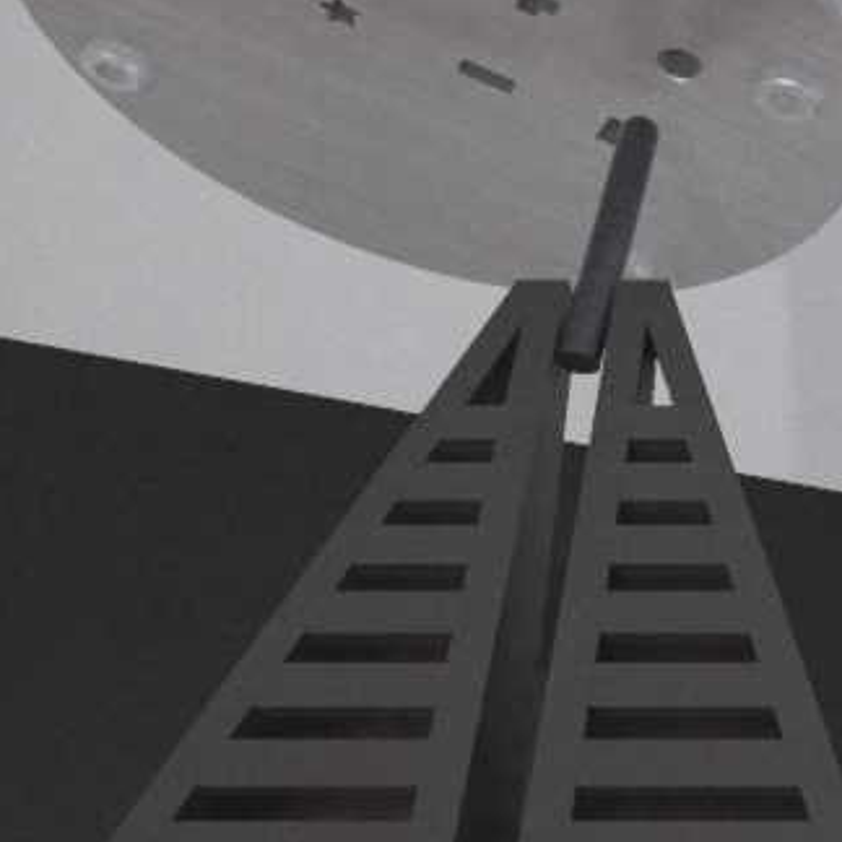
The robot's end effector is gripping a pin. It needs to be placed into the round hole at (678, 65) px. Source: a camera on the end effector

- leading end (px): [643, 120]
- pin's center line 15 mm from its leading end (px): [610, 240]
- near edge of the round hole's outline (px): [682, 52]
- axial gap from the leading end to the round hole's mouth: 3.2 mm
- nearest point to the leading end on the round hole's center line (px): [671, 90]
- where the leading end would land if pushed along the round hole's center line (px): [650, 95]

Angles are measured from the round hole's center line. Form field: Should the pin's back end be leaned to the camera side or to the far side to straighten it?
The back end should be leaned 2° to the far side.

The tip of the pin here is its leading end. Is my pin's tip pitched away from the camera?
Yes.

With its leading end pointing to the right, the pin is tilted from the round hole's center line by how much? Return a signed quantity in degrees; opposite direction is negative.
-1

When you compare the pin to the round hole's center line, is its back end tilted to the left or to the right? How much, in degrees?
1 degree right

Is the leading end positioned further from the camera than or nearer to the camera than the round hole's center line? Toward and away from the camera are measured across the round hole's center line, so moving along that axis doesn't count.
further

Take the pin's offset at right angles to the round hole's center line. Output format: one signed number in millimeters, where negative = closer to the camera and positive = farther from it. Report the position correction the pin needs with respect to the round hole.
-6.2
